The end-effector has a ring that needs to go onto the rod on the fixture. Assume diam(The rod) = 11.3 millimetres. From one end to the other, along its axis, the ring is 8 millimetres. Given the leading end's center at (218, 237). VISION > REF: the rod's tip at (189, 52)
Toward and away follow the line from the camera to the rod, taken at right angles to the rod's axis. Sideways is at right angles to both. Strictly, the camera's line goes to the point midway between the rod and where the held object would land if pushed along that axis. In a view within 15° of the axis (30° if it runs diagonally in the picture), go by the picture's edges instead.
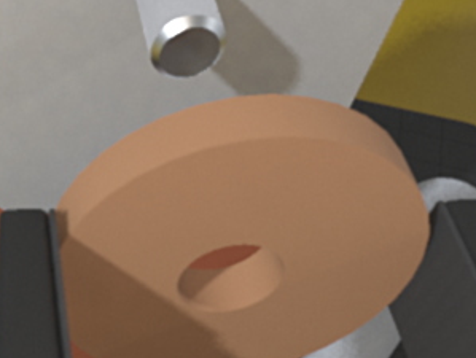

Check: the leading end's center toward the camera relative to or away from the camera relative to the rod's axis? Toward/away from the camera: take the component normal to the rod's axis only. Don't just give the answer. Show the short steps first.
Leading end at (218, 237), rod at (189, 52)
Gap along the axis ≈ 30.7 mm
Pushed straight on, it lands at (179, 88)
Its miss has a component of 29.9 px away from the camera
Scale that way ≈ 5.06 px/mm
Offset = 29.9 / 5.06 = 5.9 mm
Final answer: away

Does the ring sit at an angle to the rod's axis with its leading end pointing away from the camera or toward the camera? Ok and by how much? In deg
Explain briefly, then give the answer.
If it were straight, the ring would be seen about 52° from end-on
It's seen about 49° from end-on
Its rear end leans 52 - 49 = 3° toward the camera, so its leading end points away from the camera
Final answer: away, 3°
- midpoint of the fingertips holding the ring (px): (227, 248)
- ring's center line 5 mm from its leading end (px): (226, 265)
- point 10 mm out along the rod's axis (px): (202, 97)
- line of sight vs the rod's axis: 40°
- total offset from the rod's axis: 6.5 mm
